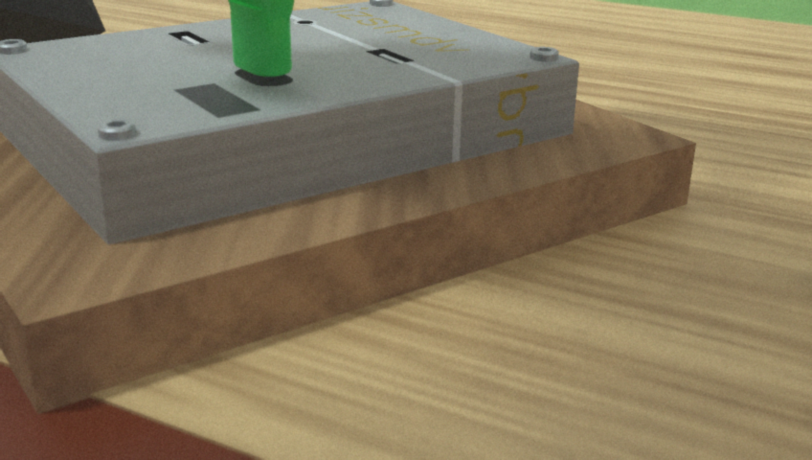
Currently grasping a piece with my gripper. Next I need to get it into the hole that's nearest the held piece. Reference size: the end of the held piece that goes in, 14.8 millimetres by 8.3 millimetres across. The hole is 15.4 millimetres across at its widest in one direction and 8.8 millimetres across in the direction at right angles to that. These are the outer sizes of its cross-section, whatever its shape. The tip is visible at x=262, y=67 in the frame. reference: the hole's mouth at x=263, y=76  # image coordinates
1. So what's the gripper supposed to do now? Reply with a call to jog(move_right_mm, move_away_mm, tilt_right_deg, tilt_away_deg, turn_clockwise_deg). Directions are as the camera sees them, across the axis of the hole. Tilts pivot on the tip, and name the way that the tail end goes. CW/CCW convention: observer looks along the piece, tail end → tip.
jog(0.2, 0.1, 0, 0, 5)
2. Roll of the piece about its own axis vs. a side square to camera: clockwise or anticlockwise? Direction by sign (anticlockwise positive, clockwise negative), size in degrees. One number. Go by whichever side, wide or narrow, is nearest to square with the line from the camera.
+31
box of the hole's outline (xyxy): [234, 66, 293, 86]
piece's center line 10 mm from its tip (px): x=260, y=18
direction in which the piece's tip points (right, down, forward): [-0.02, 0.91, 0.42]
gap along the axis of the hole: 1.9 mm
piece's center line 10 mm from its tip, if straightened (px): x=260, y=18
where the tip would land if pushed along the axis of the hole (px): x=262, y=76
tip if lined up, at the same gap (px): x=263, y=67
